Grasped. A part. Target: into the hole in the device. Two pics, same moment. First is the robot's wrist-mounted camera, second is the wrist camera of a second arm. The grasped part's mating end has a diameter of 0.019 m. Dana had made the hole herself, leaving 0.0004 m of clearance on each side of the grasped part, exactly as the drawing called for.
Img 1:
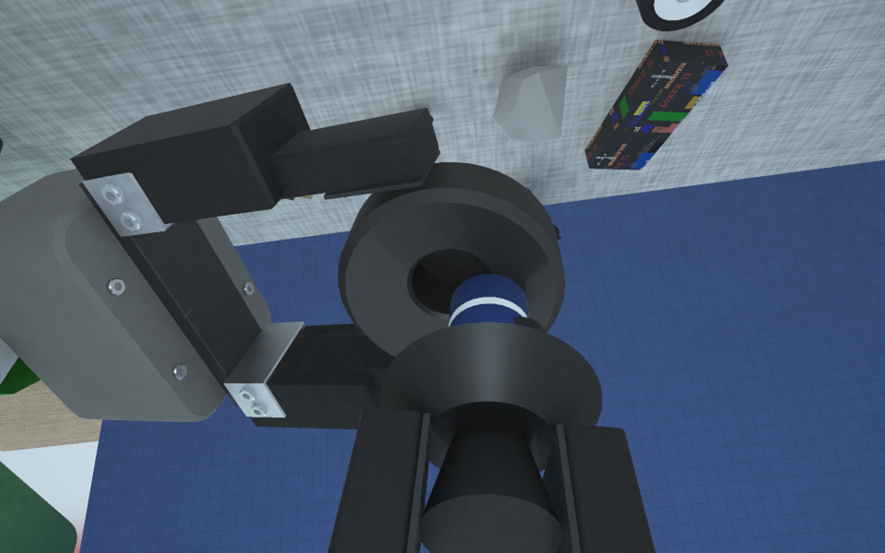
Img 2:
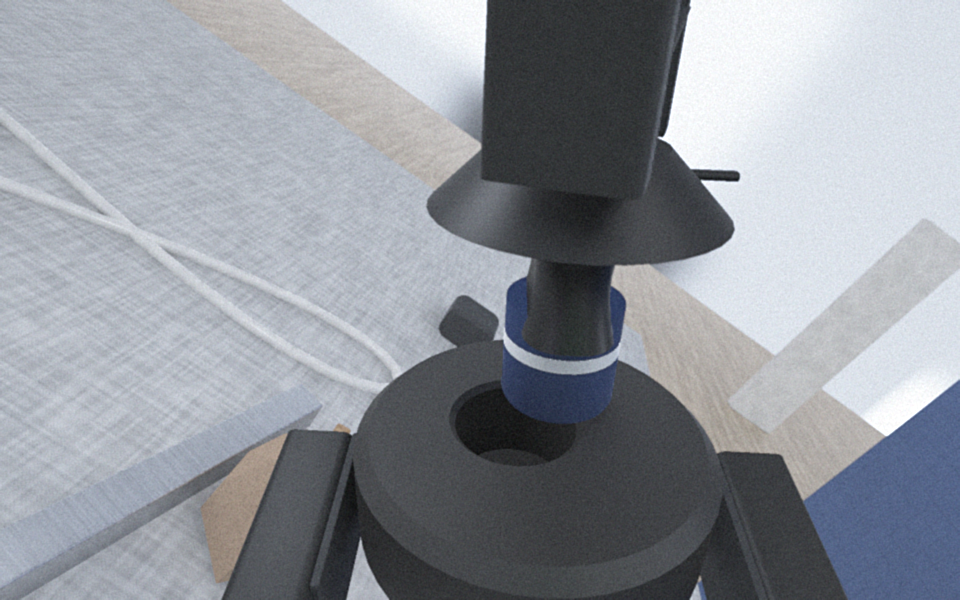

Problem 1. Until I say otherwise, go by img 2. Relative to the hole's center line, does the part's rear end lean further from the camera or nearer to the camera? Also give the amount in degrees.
0°

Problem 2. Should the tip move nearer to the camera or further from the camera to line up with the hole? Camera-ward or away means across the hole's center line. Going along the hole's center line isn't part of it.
Nearer

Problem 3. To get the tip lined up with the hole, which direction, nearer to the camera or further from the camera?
Nearer
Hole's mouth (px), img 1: [450, 286]
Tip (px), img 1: [488, 303]
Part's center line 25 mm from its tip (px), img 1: [489, 376]
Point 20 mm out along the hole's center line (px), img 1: [445, 341]
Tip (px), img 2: [555, 390]
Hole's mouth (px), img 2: [515, 418]
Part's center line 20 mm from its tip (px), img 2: [566, 286]
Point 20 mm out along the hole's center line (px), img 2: [523, 309]
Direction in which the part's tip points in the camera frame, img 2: [-0.03, 0.89, 0.45]
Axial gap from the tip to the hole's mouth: 0.2 mm
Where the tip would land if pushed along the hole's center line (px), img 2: [555, 390]
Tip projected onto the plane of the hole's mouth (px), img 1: [488, 302]
